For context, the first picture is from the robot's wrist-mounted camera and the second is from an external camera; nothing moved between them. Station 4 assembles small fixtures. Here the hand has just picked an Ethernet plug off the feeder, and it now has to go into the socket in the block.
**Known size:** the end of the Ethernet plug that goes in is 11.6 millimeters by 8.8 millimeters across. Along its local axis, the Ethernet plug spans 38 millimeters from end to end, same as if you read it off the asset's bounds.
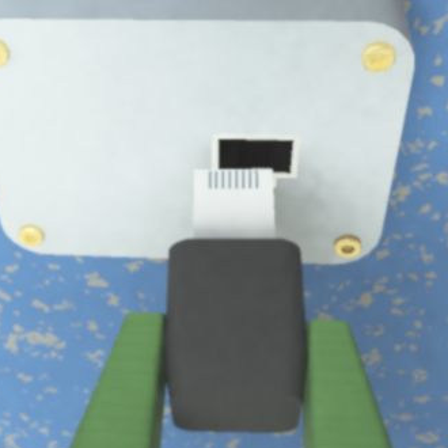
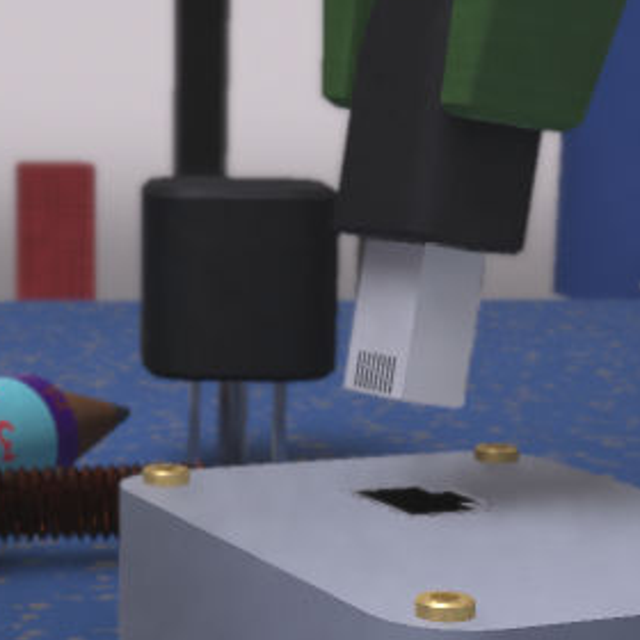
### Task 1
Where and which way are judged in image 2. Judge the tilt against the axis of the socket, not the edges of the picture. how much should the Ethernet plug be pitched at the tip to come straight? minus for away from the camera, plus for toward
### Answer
-7°
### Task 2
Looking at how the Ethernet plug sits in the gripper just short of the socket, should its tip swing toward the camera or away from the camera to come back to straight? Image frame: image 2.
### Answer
Its tip should swing 7° away from the camera.
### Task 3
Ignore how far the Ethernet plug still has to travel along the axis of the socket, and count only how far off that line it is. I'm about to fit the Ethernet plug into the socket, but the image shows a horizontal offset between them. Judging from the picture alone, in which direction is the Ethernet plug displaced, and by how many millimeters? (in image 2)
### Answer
Left, 1.7 mm.
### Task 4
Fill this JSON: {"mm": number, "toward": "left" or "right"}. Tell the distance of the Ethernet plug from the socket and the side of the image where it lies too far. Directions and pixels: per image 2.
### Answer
{"mm": 1.7, "toward": "left"}
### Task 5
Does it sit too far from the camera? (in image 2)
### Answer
No.
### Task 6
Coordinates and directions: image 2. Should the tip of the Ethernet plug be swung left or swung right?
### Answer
It should be swung right.
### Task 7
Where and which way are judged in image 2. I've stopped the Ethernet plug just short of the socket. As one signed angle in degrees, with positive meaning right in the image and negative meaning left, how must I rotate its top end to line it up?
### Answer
-7°
